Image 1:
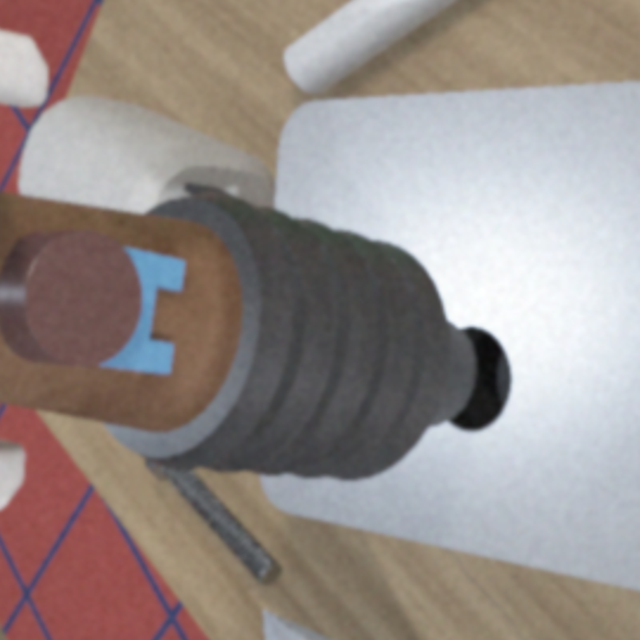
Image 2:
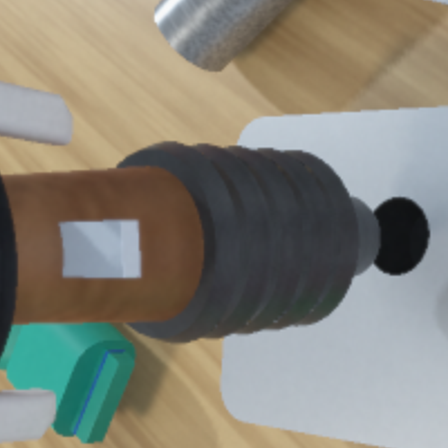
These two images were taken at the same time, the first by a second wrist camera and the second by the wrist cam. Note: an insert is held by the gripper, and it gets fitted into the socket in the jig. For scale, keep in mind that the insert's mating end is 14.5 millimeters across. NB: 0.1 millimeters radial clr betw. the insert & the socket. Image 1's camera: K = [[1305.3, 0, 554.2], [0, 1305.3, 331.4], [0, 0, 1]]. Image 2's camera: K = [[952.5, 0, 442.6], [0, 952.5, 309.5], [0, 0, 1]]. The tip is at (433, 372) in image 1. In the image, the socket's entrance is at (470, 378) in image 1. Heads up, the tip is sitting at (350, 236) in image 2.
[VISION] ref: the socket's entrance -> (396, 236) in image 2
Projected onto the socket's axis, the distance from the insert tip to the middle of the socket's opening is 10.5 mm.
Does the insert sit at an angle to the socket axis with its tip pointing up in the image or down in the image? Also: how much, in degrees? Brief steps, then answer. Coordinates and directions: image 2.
Tip at (350, 236)
50 mm back along its center line: (108, 246)
If it were straight, that would be at (118, 204)
The difference has a component of 42.7 px down in the image
At about 7.41 px/mm, that's 42.7 / 7.41 = 5.8 mm
Its tail end leans asin(5.8 / 50) = 7° that way, so its tip points up in the image
So: 7 deg up
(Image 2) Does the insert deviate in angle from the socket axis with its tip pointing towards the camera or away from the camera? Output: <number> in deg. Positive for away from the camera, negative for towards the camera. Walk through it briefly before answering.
If it were straight, the insert would be seen about 39° from end-on
It's seen about 41° from end-on
Its tail end leans 41 - 39 = 2° away from the camera, so its tip points towards the camera
So: -2
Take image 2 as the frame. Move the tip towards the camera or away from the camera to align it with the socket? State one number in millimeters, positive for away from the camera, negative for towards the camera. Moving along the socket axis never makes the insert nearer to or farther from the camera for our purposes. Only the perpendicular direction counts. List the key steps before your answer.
Image 2: tip at (350, 236), socket at (396, 236)
Image 1: tip at (433, 372), socket at (470, 378)
Let g be the gap along the axis, d the offset away from image 2's camera, and s the offset downward in image 2
s ≈ 1.3 mm
In image 2 it looks 8.2 mm out along the axis: 0.59 g + 0.81 d = 8.2
In image 1 it looks 4.8 mm out along the axis: 0.65 g - 0.75 d - 0.13 s = 4.8
Solving: g = 10.5 mm, d = 2.5 mm
So: -2.5
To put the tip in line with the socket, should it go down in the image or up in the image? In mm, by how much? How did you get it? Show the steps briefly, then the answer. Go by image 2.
Tip at (350, 236), socket at (396, 236)
Gap along the axis ≈ 10.5 mm
Pushed straight in, it lands at (385, 241)
Its miss has a component of 6.8 px down in the image
Scale that way ≈ 5.36 px/mm
Offset = 6.8 / 5.36 = 1.3 mm
So: 1.3 mm up
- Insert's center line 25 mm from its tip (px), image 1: (293, 347)
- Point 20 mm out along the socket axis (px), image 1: (366, 378)
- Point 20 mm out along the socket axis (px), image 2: (327, 225)
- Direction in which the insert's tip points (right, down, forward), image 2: [0.58, -0.09, 0.81]
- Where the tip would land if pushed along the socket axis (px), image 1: (485, 372)
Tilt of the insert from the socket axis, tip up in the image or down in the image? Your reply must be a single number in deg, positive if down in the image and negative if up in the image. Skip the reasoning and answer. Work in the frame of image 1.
+6
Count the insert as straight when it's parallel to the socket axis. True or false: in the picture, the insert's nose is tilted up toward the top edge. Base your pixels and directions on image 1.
False
